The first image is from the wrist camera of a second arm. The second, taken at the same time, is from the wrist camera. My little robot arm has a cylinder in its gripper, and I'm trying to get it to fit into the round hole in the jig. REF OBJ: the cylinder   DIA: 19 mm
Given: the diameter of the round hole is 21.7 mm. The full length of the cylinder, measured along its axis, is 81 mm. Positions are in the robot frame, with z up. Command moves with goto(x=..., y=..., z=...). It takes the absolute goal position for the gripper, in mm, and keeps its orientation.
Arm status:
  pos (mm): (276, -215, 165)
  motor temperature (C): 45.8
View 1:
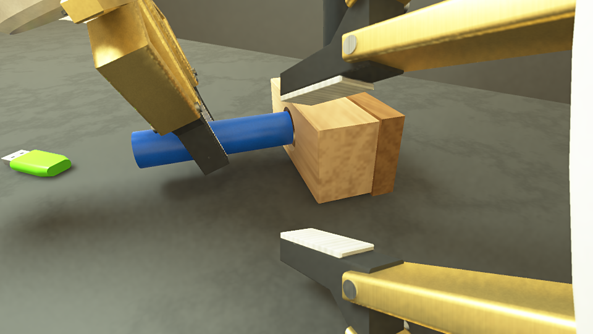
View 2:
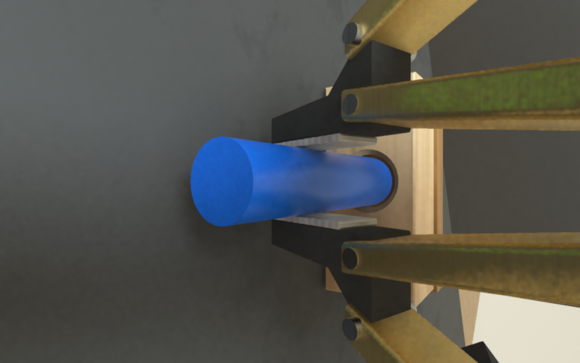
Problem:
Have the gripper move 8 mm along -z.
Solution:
goto(x=276, y=-215, z=157)

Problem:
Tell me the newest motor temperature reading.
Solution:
45.8 C
